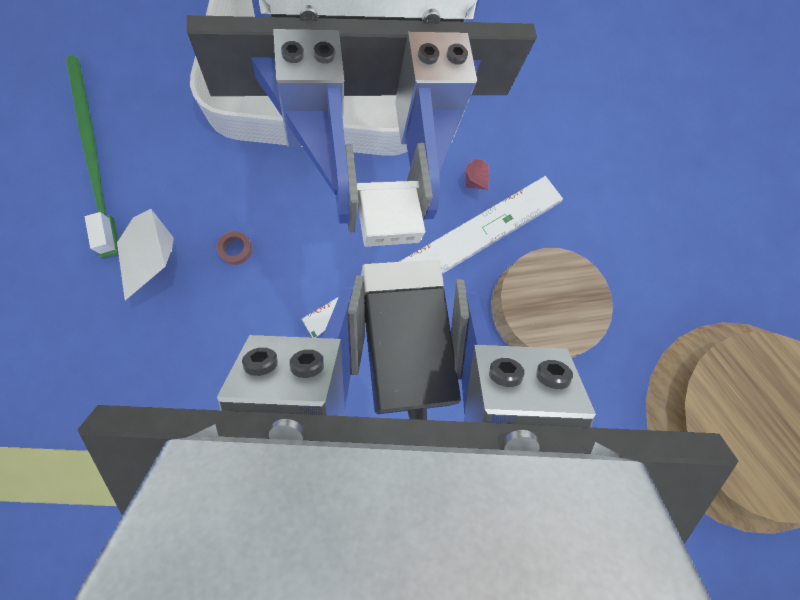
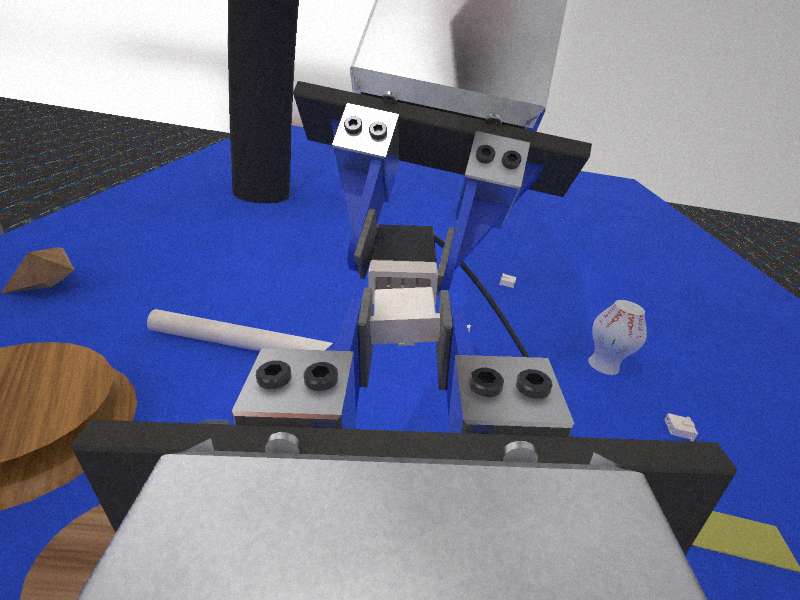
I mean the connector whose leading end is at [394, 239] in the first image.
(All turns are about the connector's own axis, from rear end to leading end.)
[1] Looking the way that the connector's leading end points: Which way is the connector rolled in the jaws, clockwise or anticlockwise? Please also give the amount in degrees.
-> 4° anticlockwise
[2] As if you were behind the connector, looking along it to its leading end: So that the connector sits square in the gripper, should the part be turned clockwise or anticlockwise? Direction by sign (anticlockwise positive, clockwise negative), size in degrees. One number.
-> -4
